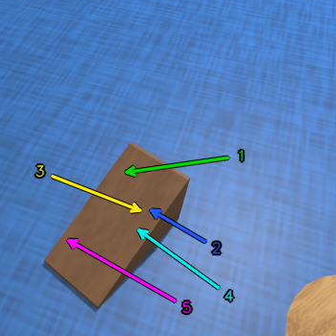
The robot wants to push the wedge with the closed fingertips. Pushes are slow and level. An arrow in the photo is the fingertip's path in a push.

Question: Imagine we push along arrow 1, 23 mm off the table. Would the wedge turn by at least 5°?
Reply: Yes.
